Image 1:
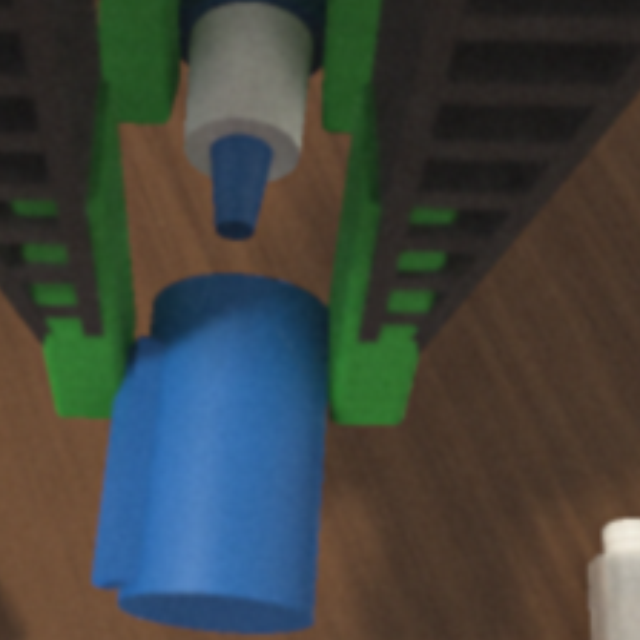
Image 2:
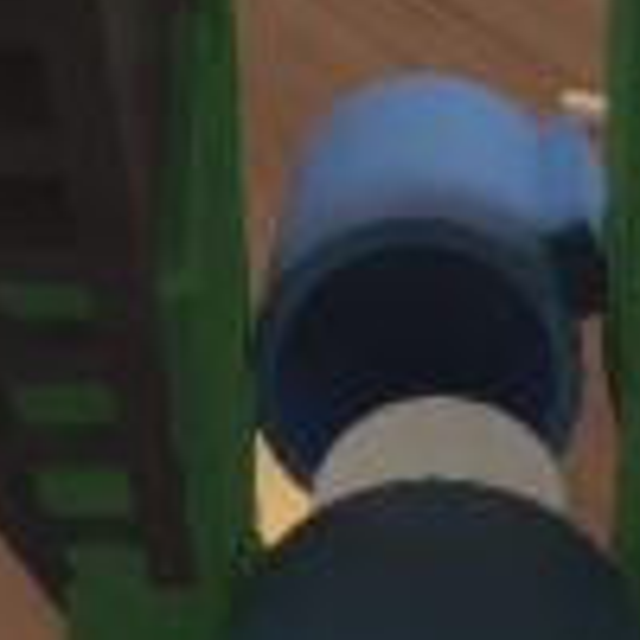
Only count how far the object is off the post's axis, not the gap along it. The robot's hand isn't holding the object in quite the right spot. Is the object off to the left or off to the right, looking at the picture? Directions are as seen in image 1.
It's off to the right.
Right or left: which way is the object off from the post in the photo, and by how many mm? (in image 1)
Right, 1.5 mm
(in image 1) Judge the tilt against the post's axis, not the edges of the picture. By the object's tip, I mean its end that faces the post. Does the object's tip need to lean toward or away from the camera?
It needs to lean away from the camera.
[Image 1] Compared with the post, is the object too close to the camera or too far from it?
Too far
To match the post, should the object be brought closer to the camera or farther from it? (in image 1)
Closer
